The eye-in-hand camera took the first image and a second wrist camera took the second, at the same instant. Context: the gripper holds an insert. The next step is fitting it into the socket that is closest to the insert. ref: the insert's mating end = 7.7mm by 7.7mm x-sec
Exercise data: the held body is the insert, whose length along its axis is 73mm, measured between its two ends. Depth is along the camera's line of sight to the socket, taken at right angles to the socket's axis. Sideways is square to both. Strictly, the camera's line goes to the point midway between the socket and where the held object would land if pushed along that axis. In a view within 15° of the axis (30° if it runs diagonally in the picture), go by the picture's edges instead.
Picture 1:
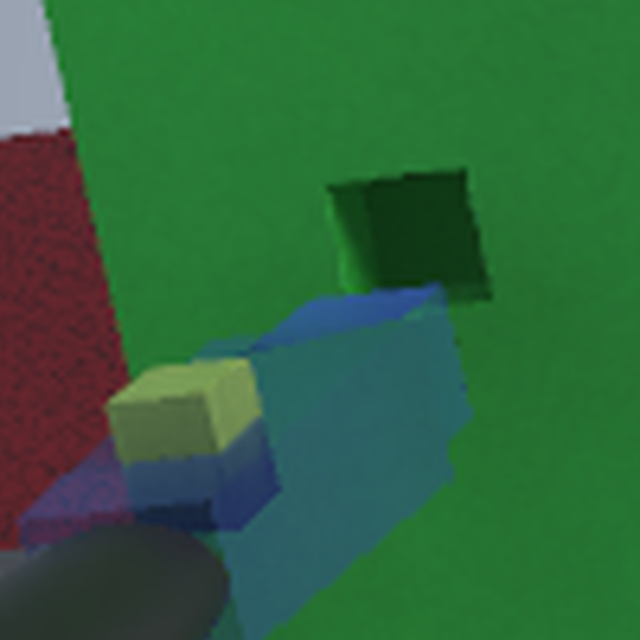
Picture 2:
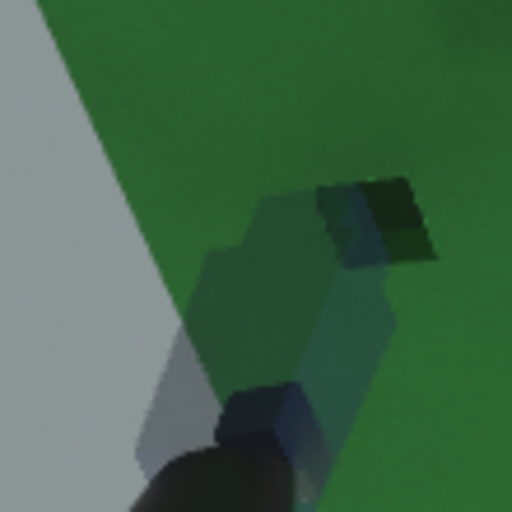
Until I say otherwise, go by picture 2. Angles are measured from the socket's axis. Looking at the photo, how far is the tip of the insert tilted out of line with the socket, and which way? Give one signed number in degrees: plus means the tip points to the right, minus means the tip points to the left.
-3°
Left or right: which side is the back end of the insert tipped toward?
Right
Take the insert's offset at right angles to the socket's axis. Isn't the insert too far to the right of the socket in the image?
No
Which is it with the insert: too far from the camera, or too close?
Too close to the camera, 3 mm.
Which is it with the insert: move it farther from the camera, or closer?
Move it farther from the camera, 3 mm.
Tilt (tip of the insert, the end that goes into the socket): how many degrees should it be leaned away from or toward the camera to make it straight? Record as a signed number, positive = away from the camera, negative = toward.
-3°
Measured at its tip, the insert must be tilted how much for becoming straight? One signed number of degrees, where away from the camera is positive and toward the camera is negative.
-3°
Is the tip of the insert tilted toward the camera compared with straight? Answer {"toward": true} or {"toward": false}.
{"toward": false}
